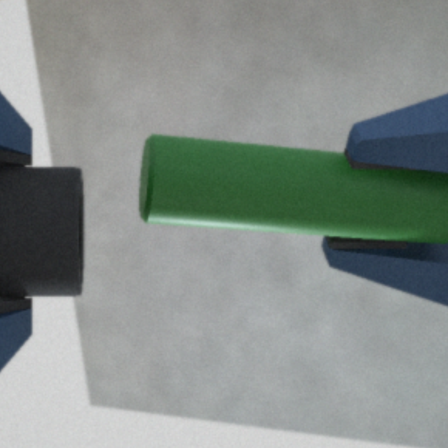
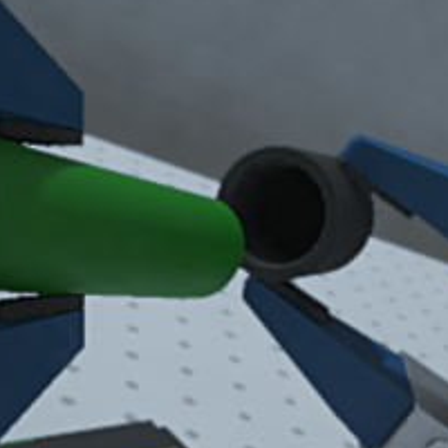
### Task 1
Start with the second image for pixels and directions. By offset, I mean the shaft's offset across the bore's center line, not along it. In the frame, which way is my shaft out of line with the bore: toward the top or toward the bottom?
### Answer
bottom
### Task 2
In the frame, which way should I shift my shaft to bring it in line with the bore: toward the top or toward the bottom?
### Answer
top
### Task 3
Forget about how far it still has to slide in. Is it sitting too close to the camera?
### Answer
No
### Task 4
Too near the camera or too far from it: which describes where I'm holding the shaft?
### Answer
Too far from it.
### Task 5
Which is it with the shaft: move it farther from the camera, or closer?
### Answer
Move it closer to the camera, 9.5 mm.
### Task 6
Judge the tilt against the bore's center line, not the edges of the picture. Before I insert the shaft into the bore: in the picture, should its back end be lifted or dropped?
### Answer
Dropped
